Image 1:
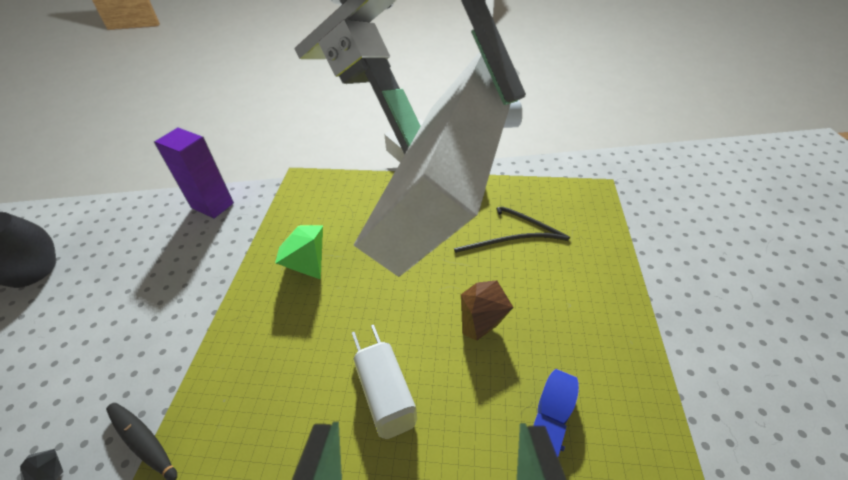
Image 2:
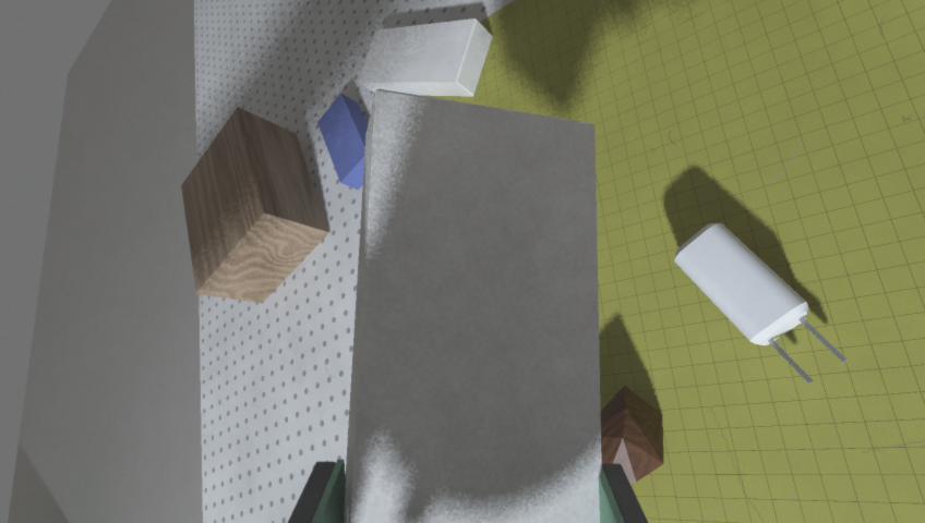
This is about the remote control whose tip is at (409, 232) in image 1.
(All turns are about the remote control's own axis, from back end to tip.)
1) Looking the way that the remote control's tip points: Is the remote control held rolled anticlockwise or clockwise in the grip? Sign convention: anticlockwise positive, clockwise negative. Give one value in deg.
-17
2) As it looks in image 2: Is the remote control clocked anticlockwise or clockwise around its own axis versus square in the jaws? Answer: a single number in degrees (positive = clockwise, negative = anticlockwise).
17
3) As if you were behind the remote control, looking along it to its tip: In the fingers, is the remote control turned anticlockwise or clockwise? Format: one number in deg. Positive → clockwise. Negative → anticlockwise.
17
